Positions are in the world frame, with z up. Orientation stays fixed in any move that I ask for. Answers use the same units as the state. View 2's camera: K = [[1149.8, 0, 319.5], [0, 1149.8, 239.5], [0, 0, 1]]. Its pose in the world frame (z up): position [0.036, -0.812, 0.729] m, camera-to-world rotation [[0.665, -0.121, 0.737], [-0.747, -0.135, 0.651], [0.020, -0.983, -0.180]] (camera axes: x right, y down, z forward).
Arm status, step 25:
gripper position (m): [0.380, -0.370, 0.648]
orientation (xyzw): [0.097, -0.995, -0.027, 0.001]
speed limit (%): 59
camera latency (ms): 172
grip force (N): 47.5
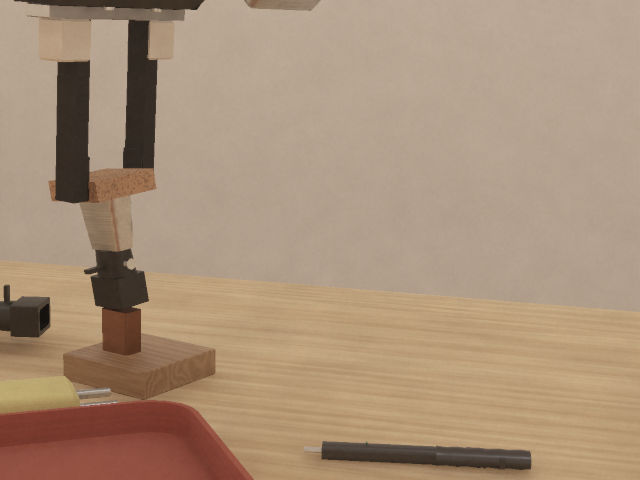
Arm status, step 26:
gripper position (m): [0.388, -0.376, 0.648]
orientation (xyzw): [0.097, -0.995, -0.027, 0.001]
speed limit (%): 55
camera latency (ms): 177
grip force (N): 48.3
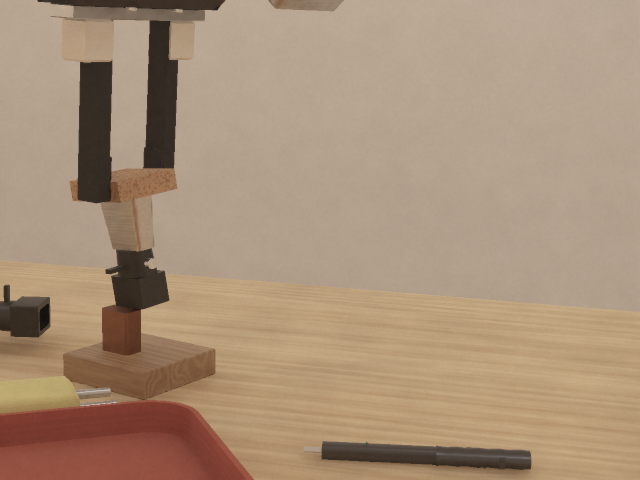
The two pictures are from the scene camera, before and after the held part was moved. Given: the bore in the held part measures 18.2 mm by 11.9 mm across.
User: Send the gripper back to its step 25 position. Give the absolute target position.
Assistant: [0.380, -0.370, 0.648]
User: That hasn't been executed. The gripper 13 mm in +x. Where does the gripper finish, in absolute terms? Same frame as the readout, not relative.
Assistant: [0.401, -0.376, 0.648]
